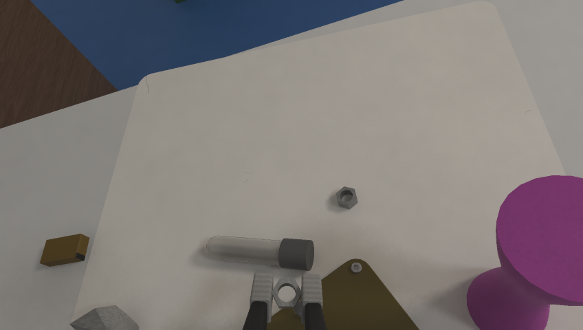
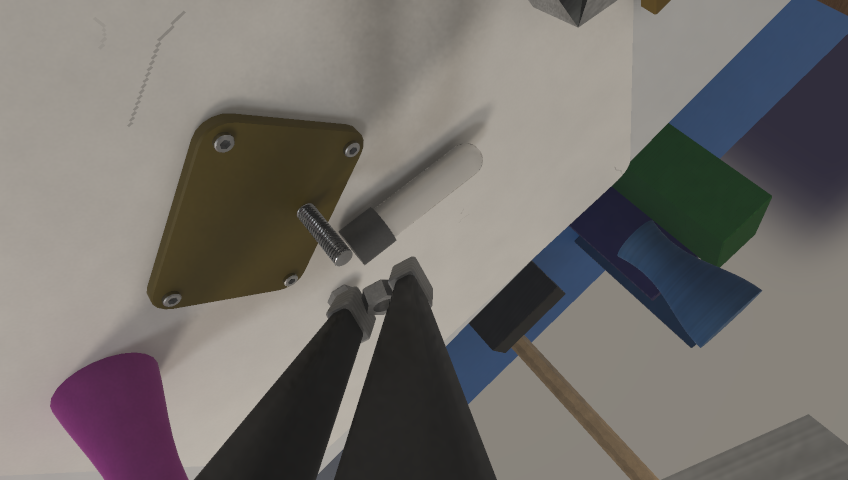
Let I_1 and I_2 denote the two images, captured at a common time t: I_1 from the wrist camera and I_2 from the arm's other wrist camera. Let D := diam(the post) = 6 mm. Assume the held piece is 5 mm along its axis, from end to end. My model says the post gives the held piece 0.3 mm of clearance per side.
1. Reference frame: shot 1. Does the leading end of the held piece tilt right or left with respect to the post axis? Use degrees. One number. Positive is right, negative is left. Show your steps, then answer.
Leading end at (286, 294)
10 mm back along its center line: (286, 289)
If it were straight, that would be at (278, 288)
The difference has a component of 7.6 px right
At about 2.73 px/mm, that's 7.6 / 2.73 = 2.8 mm
Its tail end leans asin(2.8 / 10) = 16° that way, so its leading end points left
=> -16
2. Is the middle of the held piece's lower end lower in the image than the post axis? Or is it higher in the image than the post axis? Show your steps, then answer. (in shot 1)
Leading end at (286, 294), post at (300, 307)
Gap along the axis ≈ 12.8 mm
Pushed straight on, it lands at (296, 302)
Its miss has a component of 6.0 px toward the top of the picture
Scale that way ≈ 2.61 px/mm
Offset = 6.0 / 2.61 = 2.3 mm
=> Higher
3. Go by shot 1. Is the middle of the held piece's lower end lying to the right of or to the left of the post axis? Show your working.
Leading end at (286, 294), post at (300, 307)
Gap along the axis ≈ 12.8 mm
Pushed straight on, it lands at (296, 302)
Its miss has a component of 4.6 px left
Scale that way ≈ 2.43 px/mm
Offset = 4.6 / 2.43 = 1.9 mm
=> Left
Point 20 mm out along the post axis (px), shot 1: (286, 296)
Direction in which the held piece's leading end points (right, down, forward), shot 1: [-0.01, 0.47, 0.88]
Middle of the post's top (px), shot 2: (344, 258)
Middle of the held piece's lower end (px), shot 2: (379, 289)
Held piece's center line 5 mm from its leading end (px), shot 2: (385, 305)
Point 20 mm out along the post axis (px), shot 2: (385, 311)
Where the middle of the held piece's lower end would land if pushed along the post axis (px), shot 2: (352, 256)
